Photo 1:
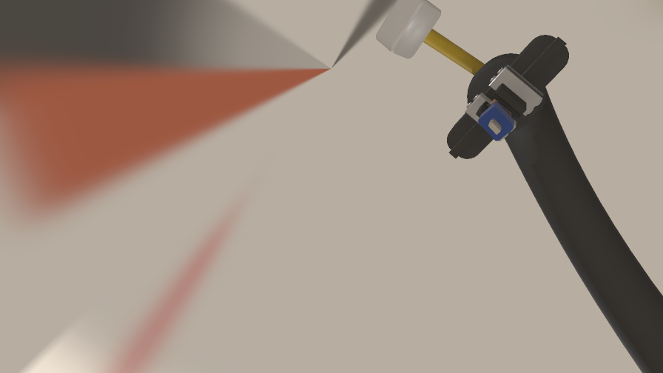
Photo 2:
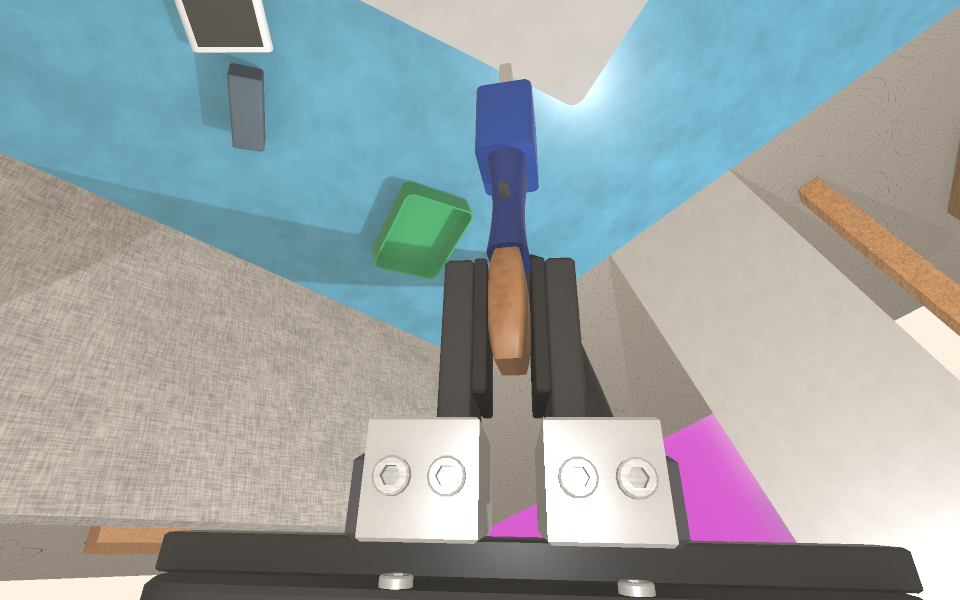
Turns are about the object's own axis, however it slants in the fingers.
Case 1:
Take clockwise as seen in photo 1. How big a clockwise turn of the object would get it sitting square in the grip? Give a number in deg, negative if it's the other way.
-6

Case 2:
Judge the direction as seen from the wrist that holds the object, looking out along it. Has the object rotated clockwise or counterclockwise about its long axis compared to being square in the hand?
counterclockwise

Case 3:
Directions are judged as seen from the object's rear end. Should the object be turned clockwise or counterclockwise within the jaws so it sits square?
clockwise

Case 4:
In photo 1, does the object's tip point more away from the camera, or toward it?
toward
